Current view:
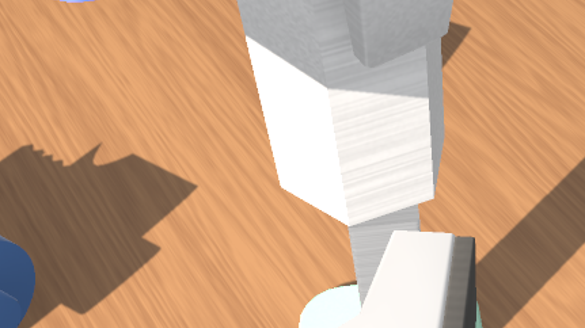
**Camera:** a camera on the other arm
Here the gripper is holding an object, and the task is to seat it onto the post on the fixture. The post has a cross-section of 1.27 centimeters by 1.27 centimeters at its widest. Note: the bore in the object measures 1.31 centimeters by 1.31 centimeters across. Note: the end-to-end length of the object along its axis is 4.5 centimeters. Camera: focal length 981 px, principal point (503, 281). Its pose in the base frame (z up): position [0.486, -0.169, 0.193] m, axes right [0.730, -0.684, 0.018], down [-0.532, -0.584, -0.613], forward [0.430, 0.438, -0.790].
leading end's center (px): (364, 162)
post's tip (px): (381, 198)
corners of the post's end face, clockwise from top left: (343, 176), (413, 169), (420, 221), (347, 228)
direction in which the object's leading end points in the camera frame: [-0.02, 0.61, 0.79]
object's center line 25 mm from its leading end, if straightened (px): (348, 35)
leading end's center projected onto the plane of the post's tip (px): (374, 234)
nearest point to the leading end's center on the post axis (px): (372, 125)
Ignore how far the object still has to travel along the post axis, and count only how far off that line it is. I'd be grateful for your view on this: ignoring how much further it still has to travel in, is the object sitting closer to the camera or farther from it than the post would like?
closer
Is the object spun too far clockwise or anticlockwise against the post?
anticlockwise
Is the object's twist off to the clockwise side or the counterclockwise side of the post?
counterclockwise
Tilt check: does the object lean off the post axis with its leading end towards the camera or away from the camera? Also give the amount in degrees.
0 deg
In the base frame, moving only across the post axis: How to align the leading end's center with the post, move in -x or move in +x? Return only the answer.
+x
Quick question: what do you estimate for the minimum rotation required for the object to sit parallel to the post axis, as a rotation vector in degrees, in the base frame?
[0, 0, 0]
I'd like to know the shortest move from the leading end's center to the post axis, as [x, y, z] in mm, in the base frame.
[6.2, 5.8, 0.0]
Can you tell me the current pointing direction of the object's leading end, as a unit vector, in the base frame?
[0.00, 0.01, -1.00]
